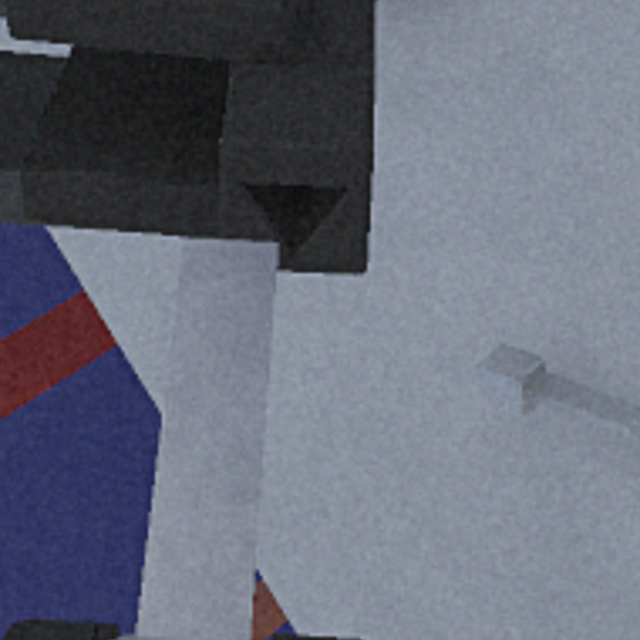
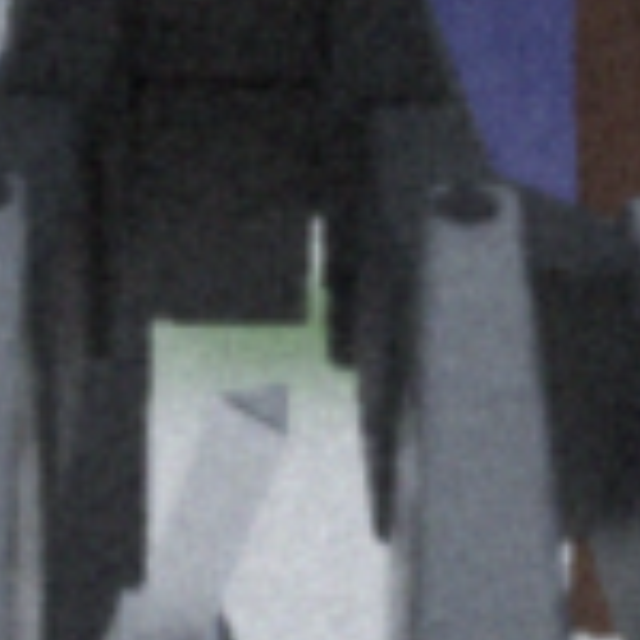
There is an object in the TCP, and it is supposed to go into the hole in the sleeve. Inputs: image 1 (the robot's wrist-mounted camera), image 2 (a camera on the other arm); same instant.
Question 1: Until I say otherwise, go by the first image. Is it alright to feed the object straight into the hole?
Not yet. Tilt the object's rear end 14.0° towards the camera, pivoting on its tip. Shift the object 5.9 mm right and 4.5 mm away from the camera. Then guide it straight in.
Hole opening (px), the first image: [295, 211]
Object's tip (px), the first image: [232, 251]
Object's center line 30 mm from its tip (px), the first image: [203, 557]
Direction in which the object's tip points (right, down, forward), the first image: [0.06, -0.70, 0.71]
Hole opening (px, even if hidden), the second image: [221, 282]
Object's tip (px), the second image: [265, 402]
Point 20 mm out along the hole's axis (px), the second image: [218, 424]
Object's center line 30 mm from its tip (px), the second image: [192, 586]
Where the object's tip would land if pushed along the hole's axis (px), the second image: [268, 316]
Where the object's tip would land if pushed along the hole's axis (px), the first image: [241, 173]
